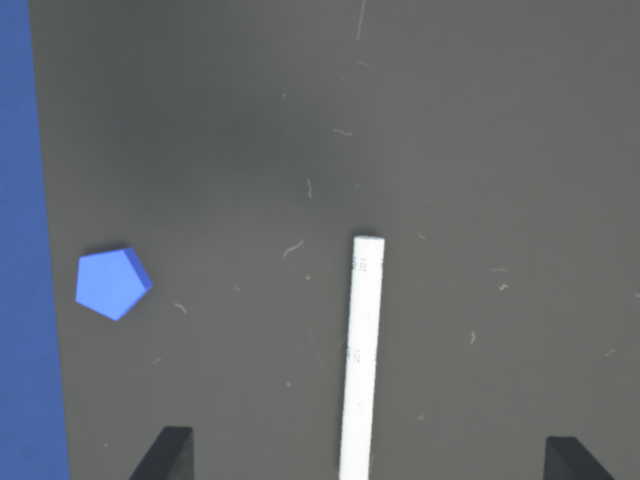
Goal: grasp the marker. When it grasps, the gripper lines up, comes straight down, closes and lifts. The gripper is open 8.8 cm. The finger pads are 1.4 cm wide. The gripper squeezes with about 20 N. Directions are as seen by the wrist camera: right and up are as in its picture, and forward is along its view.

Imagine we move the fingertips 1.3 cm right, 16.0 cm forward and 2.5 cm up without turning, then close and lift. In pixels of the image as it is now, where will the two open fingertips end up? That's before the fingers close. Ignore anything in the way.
(286, 294) and (445, 297)

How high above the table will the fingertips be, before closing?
0.8 cm

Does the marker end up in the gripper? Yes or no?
Yes

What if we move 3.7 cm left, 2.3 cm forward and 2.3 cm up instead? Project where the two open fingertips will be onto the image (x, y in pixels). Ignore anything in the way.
(87, 349) and (383, 356)

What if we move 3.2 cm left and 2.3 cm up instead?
(68, 365) and (415, 373)

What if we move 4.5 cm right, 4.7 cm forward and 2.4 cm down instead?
(358, 470) and (617, 477)

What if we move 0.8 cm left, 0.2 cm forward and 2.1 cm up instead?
(165, 372) and (509, 380)

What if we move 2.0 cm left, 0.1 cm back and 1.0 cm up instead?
(114, 418) and (464, 427)

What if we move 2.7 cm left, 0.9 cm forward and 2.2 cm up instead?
(102, 364) and (428, 372)
